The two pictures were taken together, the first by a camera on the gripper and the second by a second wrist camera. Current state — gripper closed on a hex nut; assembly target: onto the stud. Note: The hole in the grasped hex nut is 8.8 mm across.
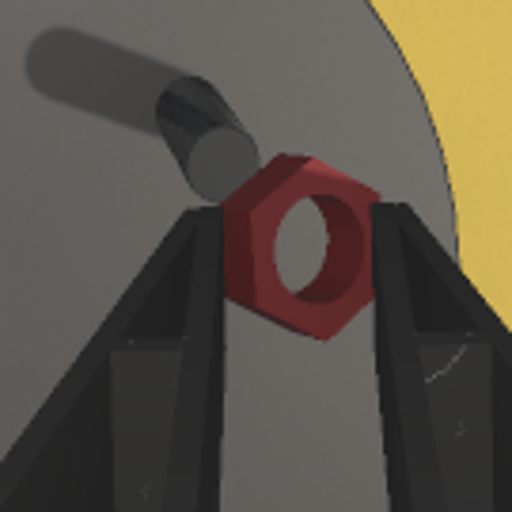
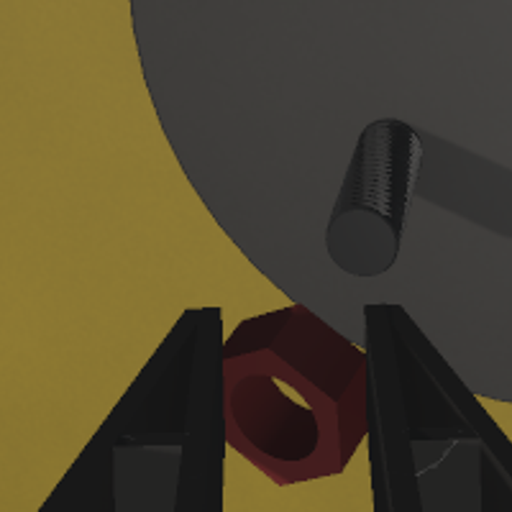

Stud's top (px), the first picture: [222, 165]
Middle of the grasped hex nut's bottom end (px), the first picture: [283, 241]
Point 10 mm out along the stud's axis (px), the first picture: [239, 192]
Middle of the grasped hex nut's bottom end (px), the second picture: [307, 369]
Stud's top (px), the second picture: [361, 243]
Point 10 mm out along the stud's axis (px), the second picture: [346, 290]
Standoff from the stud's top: 25 mm
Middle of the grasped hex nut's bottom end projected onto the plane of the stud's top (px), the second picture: [349, 240]
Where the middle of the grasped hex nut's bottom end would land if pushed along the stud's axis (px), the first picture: [235, 165]
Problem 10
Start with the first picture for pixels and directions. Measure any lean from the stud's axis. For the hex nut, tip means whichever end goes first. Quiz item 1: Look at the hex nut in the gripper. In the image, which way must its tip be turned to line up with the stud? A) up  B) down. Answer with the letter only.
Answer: A
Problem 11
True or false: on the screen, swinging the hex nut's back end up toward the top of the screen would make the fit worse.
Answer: True
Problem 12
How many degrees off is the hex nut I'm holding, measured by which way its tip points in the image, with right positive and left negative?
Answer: -16°
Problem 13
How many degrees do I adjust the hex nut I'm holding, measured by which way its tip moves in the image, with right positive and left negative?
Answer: 16°
